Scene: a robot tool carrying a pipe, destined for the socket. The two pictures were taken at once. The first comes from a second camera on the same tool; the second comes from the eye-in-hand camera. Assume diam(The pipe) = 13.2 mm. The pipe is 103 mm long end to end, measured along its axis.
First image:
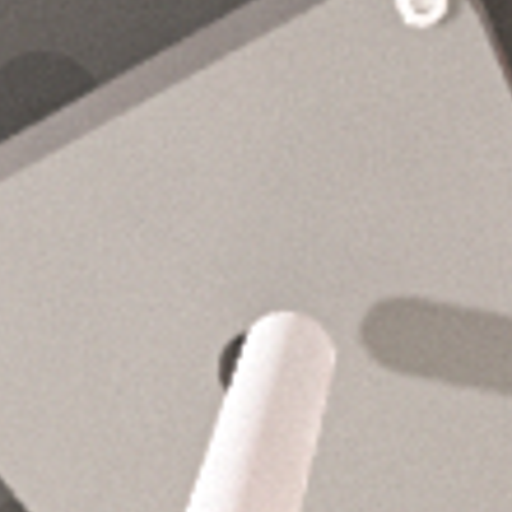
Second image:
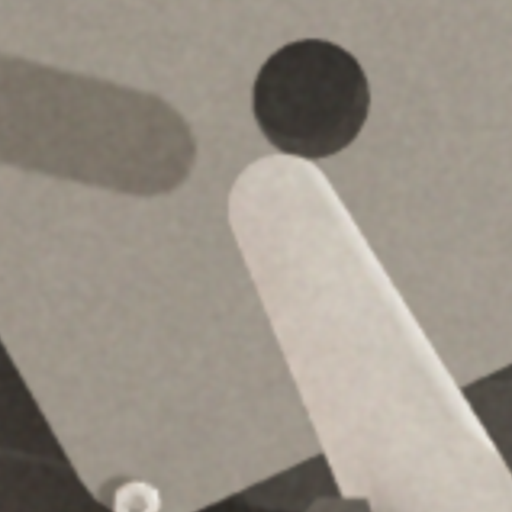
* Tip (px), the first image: [289, 354]
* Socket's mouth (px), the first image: [266, 371]
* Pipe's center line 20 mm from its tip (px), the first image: [271, 419]
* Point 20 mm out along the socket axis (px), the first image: [261, 442]
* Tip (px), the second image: [280, 206]
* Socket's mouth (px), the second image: [311, 99]
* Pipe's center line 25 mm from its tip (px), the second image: [314, 273]
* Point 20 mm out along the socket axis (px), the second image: [323, 125]
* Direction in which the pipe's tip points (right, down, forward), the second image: [-0.15, -0.46, 0.88]
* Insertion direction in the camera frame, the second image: [-0.05, -0.38, 0.92]
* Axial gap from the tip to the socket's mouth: 13.7 mm
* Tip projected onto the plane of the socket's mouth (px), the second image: [274, 184]
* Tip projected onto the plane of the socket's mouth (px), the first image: [292, 308]
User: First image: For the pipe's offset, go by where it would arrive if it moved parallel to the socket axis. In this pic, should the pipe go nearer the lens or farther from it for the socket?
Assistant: Farther
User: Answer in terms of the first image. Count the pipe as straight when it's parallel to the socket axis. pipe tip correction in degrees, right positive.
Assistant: -6
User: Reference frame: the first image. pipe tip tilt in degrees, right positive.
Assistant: 6
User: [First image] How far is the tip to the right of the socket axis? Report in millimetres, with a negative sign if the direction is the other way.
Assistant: 3.5
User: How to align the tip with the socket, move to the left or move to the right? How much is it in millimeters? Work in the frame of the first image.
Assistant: 3.5 mm left
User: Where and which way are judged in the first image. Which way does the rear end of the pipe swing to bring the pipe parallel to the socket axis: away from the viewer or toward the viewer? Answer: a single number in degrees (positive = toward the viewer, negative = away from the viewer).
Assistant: -4
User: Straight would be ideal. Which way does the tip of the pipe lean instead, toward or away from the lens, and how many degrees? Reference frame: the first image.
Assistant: Away from the lens, 4°
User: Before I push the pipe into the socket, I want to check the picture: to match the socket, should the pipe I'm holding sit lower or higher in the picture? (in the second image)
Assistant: higher
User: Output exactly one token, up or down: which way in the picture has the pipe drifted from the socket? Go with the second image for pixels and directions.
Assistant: down
